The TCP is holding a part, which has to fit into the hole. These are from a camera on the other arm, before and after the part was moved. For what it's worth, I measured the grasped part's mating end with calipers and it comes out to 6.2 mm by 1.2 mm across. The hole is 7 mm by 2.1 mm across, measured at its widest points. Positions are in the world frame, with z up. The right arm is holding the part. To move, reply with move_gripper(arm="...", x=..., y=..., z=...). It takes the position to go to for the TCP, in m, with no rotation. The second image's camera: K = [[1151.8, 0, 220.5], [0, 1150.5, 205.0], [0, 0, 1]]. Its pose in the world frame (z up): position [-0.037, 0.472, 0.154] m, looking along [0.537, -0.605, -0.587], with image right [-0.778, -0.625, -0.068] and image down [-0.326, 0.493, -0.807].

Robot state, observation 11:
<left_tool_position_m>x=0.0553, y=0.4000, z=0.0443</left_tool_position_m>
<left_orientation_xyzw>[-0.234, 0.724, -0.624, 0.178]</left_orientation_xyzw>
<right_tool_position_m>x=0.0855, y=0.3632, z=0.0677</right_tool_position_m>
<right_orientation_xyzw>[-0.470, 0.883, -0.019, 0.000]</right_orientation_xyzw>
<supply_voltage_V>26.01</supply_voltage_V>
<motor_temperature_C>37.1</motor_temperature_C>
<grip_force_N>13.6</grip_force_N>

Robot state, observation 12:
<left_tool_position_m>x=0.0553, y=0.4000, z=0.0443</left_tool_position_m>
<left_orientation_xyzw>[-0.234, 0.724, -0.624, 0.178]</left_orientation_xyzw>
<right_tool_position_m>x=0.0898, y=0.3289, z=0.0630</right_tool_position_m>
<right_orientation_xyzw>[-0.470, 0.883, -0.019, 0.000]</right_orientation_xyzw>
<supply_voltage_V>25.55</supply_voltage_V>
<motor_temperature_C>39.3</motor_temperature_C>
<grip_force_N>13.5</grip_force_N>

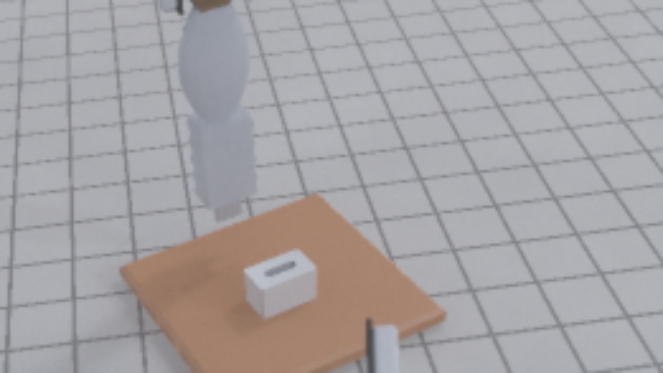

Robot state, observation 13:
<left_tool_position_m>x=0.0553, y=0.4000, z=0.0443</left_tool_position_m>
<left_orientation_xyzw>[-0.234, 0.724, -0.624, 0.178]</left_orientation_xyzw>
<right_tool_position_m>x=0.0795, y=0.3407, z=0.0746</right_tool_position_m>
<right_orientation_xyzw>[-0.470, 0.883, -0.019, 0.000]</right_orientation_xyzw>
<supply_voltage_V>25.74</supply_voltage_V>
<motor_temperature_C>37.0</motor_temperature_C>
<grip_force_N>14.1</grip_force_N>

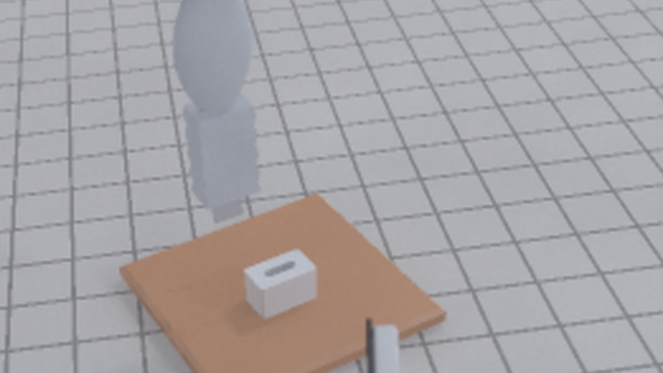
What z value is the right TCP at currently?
0.0746

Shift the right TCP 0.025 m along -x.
move_gripper(arm="right", x=0.0545, y=0.3407, z=0.0746)

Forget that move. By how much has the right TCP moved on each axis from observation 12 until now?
x=-0.0103, y=0.0118, z=0.0116
